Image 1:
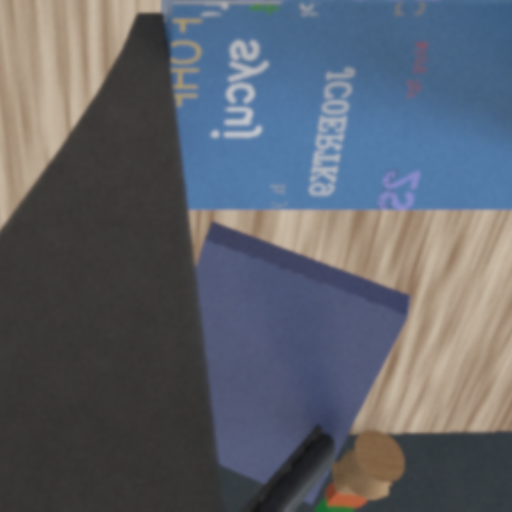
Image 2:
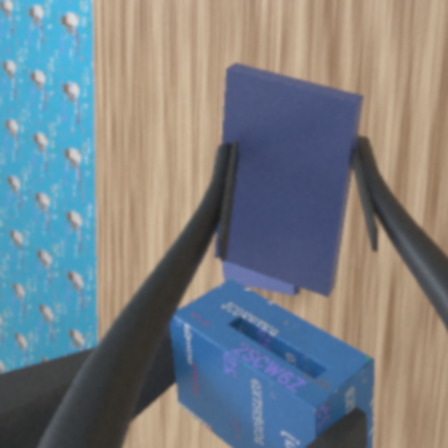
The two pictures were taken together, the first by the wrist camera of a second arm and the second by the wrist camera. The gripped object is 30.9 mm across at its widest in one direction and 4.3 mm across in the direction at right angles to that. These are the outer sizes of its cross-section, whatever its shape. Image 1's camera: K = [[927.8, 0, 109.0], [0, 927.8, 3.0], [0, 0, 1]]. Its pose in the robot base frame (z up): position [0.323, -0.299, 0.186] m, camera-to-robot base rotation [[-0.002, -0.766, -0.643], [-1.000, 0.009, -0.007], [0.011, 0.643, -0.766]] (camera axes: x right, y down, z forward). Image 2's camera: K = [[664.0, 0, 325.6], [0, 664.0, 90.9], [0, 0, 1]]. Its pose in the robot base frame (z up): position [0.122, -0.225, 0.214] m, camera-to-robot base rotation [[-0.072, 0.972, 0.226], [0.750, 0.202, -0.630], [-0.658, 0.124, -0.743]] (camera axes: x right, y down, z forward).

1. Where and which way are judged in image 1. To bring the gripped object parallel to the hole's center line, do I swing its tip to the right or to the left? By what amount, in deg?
left, 9 degrees

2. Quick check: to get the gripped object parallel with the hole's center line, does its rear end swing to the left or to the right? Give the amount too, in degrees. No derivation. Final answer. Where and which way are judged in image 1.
right, 9 degrees

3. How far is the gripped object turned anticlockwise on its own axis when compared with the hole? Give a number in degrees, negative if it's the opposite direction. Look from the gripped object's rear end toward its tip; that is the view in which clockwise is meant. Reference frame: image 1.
20

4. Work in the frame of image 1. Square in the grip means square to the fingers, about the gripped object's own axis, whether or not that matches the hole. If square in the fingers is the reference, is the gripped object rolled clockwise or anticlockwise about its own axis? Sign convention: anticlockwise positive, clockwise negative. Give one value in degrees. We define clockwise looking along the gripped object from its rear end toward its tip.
-25

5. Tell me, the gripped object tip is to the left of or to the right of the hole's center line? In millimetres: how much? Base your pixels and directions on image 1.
left, 0.1 mm
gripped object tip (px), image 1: (306, 266)
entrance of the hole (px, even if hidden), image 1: (324, 159)
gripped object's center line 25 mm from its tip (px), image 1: (266, 367)
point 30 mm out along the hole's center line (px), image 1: (300, 304)
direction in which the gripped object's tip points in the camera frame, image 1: [0.15, -0.82, -0.55]
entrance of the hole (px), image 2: (275, 344)
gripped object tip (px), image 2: (273, 272)
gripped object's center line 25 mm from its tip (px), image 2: (282, 186)
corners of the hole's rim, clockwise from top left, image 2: (228, 324), (241, 315), (328, 367), (315, 378)
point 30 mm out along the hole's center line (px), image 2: (271, 242)
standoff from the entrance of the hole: 21.5 mm
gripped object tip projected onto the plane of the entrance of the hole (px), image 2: (276, 344)
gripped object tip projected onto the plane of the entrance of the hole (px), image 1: (324, 158)

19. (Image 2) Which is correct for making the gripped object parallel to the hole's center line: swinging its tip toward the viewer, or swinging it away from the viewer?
toward
